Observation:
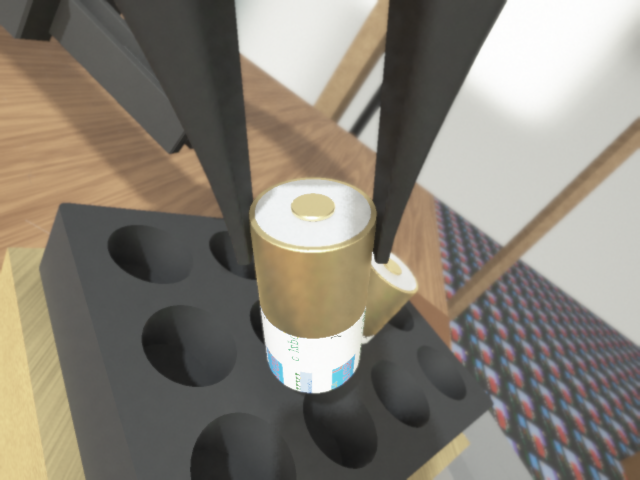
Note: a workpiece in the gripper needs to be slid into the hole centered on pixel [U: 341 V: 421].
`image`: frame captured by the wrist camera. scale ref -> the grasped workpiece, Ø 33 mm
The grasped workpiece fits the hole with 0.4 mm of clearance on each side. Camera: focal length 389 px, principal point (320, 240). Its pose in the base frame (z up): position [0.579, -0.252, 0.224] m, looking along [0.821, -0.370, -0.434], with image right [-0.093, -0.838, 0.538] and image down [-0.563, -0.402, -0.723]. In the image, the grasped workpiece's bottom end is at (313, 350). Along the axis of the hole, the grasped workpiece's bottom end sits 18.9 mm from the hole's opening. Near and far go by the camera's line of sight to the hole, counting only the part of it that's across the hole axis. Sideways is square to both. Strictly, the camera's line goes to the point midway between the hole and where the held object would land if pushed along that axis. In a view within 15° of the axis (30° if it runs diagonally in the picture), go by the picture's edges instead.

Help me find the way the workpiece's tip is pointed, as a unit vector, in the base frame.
[0.08, -0.54, -0.84]
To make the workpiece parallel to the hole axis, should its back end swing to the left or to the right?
right
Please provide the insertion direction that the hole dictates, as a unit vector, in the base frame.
[0.00, 0.00, -1.00]
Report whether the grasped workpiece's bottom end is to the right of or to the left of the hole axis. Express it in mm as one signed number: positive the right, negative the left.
-24.6
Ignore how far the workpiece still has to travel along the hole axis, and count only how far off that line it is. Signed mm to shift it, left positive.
-24.6 mm
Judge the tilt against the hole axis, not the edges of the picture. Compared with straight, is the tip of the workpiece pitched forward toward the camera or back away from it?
The tip is pitched back away from the camera.
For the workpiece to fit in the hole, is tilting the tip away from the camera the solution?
No
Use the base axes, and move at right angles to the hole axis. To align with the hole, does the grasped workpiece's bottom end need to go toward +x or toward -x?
-x
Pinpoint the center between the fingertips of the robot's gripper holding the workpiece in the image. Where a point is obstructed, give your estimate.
(313, 247)
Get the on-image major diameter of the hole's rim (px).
97
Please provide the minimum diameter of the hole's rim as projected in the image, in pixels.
62
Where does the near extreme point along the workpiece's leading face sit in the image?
(286, 385)
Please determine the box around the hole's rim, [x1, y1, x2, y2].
[302, 381, 377, 468]
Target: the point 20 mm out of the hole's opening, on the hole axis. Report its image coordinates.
(372, 391)
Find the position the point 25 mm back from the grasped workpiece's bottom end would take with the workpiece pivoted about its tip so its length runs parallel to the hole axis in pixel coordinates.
(354, 304)
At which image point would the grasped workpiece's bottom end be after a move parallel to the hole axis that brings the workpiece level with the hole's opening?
(286, 380)
